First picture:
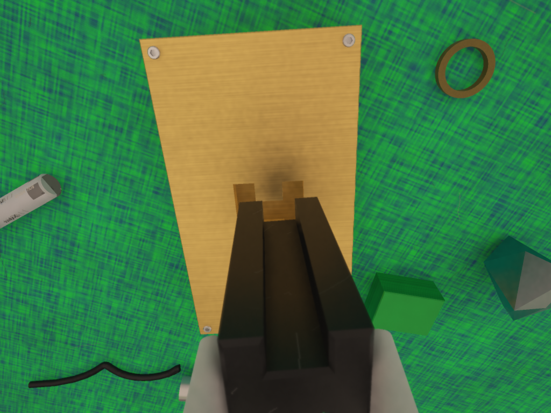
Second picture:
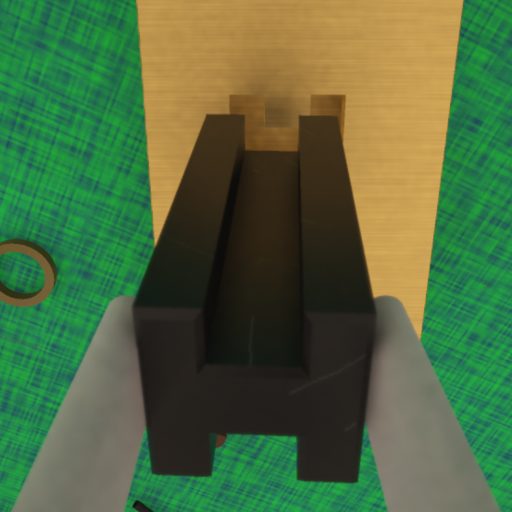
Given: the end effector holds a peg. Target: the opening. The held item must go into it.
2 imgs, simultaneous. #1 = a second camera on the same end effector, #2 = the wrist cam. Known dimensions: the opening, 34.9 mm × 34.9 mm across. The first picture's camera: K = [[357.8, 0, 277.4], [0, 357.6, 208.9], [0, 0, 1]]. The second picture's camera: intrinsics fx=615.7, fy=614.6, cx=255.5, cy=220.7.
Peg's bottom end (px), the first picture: (280, 233)
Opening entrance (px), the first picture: (270, 213)
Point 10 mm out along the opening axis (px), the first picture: (269, 223)
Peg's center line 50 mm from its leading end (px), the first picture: (288, 297)
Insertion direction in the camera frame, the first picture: [0.00, -0.44, 0.90]
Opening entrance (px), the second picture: (286, 150)
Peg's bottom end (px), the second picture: (271, 173)
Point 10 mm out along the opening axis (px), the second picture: (287, 160)
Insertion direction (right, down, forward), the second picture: [0.00, -0.40, 0.92]
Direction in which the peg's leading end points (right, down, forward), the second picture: [0.05, -0.47, 0.88]
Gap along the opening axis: 20.8 mm
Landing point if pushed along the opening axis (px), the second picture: (269, 151)
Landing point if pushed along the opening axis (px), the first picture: (280, 213)
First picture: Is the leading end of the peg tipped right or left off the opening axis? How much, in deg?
Left, 3°
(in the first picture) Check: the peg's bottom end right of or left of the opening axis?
Right
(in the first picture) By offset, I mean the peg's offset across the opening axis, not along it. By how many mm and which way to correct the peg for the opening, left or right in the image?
5.1 mm left
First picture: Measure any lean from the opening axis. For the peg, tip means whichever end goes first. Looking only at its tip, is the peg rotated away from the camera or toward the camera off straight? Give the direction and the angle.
Away from the camera, 5°
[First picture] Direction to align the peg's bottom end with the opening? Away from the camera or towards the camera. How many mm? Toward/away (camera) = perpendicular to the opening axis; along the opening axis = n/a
Away, 0.5 mm
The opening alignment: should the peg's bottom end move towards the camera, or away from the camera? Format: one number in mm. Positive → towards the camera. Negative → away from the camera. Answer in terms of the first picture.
-0.5
